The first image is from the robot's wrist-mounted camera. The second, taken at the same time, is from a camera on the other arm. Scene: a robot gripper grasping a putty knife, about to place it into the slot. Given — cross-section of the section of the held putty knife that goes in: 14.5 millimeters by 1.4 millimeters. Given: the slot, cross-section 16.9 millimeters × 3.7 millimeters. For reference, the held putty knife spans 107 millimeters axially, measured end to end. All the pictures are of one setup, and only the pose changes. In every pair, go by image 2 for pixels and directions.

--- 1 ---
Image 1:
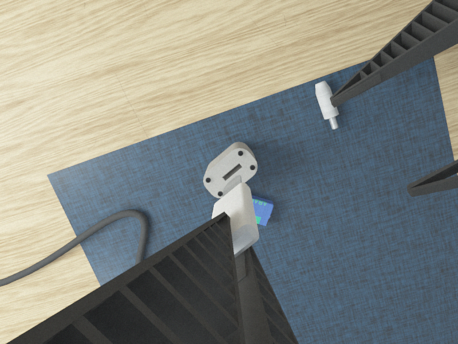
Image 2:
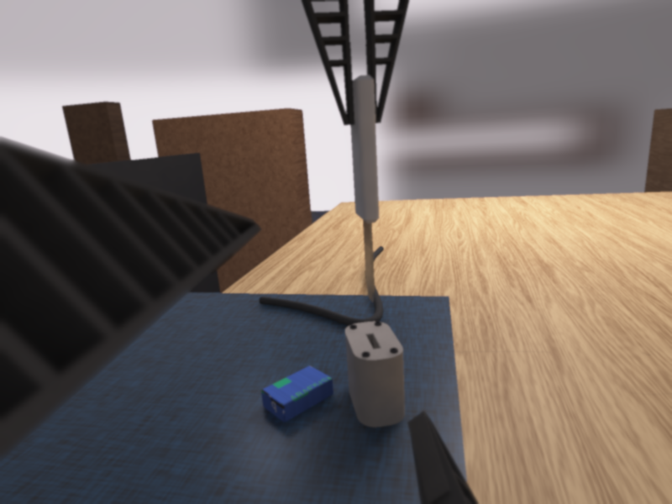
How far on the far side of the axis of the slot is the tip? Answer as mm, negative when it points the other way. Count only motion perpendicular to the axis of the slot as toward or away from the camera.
0
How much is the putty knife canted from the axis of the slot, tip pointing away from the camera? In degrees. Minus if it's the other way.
0.0
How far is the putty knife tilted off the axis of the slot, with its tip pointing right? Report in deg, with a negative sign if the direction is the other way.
0.0
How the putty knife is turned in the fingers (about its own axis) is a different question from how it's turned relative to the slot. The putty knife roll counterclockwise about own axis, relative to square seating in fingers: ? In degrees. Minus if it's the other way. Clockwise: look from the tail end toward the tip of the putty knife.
0.0
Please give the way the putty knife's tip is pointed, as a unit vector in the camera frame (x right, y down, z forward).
[0.07, 0.96, 0.26]

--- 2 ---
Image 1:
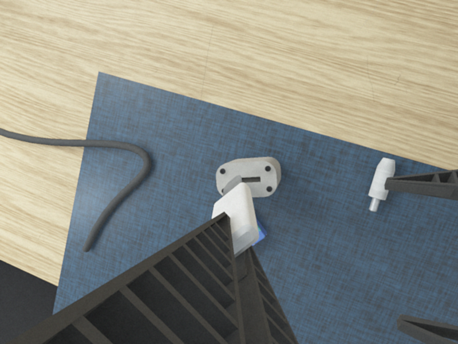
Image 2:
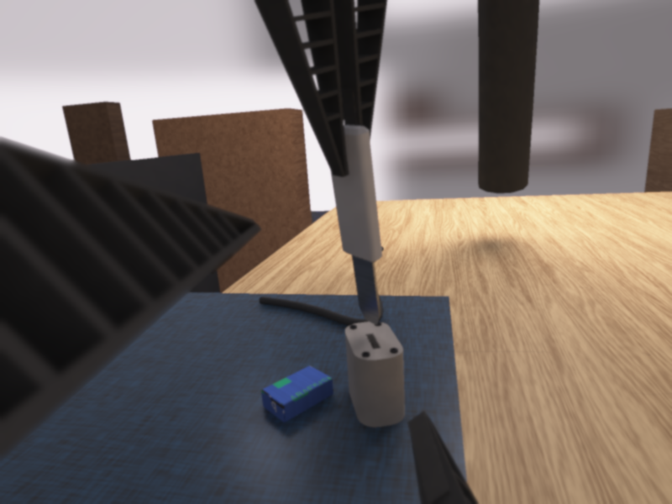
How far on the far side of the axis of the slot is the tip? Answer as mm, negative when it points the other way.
11
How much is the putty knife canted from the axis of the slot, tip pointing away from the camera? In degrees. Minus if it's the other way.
13.4
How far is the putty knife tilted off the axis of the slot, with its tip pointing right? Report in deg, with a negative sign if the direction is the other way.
3.7
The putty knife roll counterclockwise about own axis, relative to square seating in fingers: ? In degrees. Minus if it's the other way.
0.0
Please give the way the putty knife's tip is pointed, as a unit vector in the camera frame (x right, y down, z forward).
[0.14, 0.87, 0.47]
